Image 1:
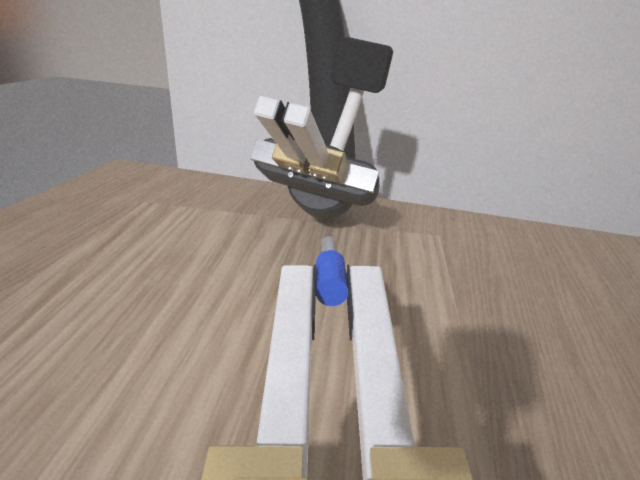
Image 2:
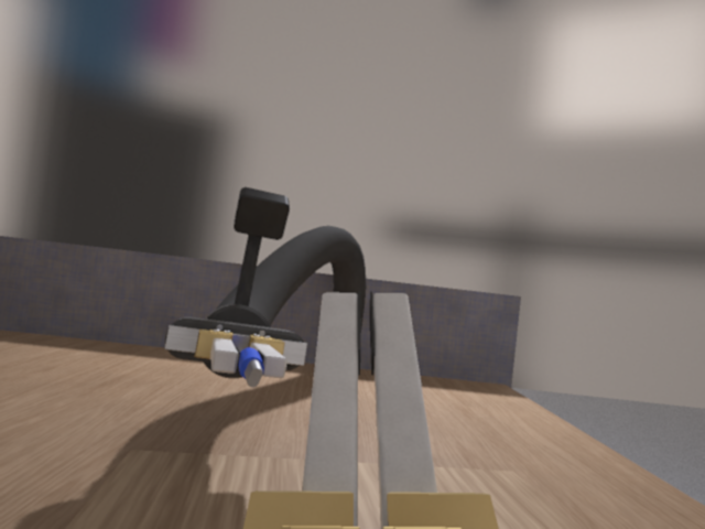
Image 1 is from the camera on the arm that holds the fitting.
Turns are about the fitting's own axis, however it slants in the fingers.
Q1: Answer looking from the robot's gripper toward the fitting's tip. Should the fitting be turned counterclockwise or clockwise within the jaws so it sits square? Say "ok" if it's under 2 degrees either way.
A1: Clockwise
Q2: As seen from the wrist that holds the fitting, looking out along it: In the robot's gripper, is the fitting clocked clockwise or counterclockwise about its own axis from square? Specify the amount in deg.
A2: 15 degrees counterclockwise
